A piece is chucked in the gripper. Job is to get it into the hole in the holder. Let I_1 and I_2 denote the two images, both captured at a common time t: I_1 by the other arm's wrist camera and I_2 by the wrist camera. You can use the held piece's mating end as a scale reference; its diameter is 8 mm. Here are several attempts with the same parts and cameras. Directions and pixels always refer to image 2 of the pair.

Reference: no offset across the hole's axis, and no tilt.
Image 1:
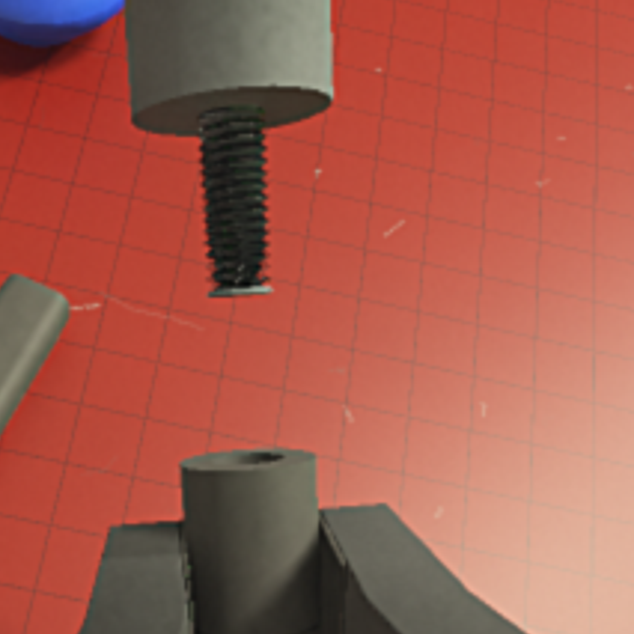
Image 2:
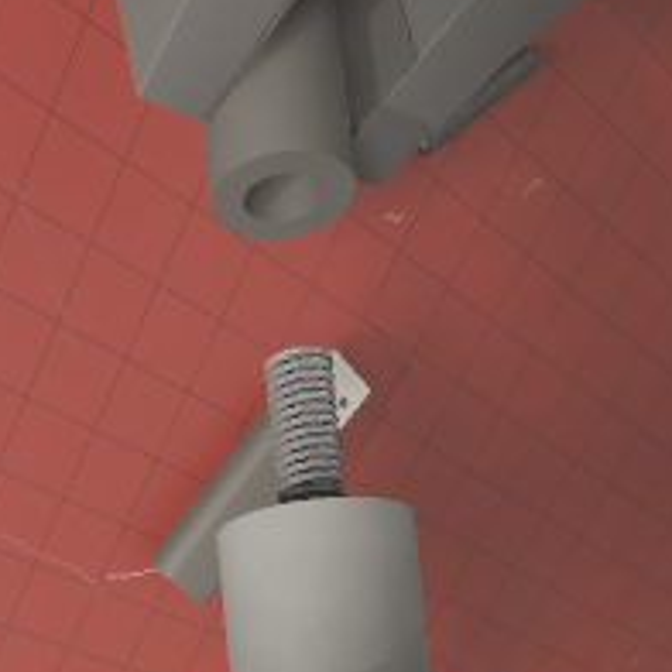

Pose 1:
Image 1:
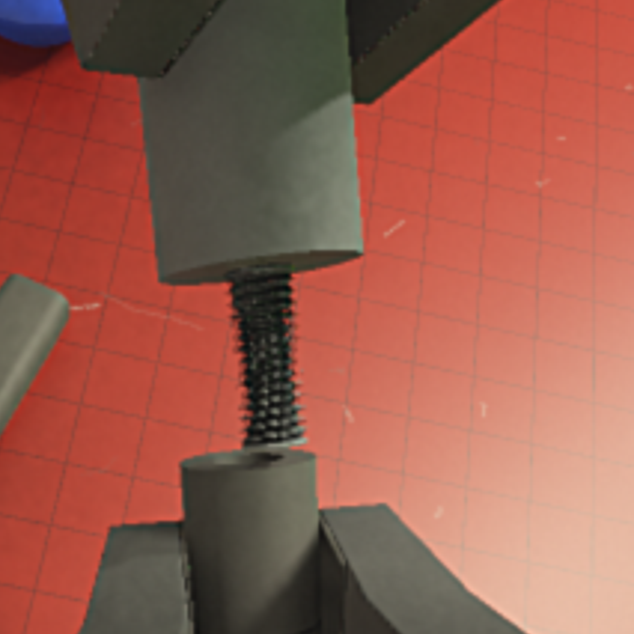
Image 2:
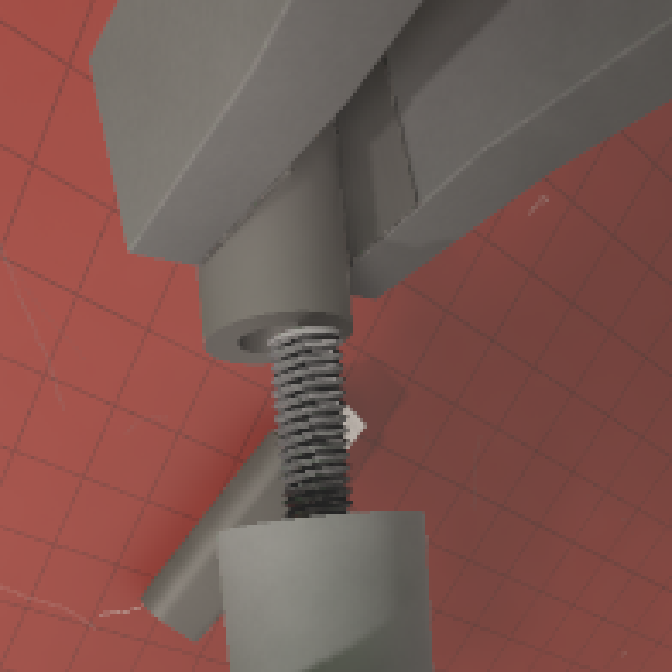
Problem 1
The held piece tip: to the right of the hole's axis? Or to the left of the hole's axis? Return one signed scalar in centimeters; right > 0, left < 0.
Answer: 0.29
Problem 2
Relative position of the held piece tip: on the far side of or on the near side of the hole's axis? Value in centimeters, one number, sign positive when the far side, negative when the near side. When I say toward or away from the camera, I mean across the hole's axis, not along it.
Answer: -0.71
